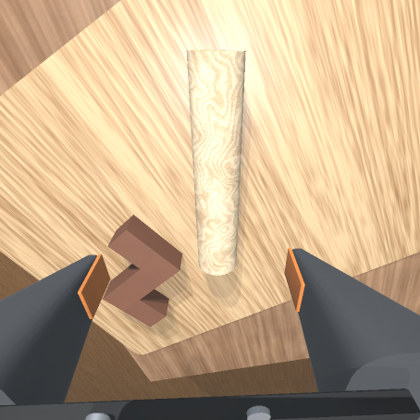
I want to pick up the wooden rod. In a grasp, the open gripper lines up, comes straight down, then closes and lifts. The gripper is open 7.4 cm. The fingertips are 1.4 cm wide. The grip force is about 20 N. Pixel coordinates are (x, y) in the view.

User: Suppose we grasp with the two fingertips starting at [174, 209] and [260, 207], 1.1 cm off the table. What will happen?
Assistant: It's held firmly, and lifts cleanly.
